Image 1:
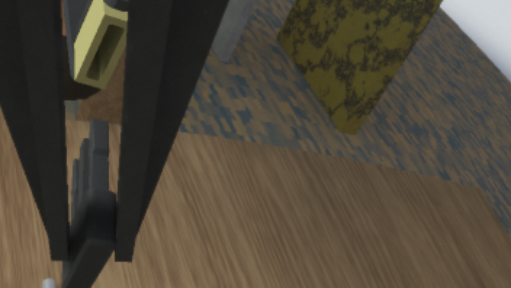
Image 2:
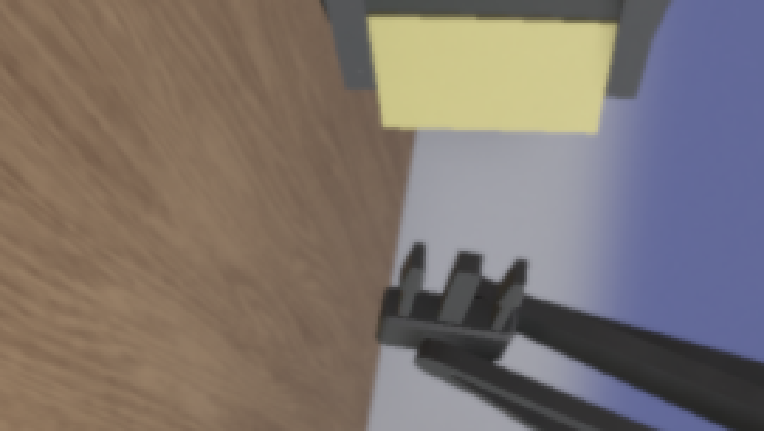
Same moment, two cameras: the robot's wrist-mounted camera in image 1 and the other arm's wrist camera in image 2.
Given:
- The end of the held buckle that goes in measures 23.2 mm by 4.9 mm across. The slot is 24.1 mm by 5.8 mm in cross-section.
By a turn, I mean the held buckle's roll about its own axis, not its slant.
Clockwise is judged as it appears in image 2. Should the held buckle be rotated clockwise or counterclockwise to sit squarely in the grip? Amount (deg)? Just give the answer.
Clockwise, 16 degrees
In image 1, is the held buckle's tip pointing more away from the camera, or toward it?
Away
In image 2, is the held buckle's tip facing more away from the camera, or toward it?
Toward
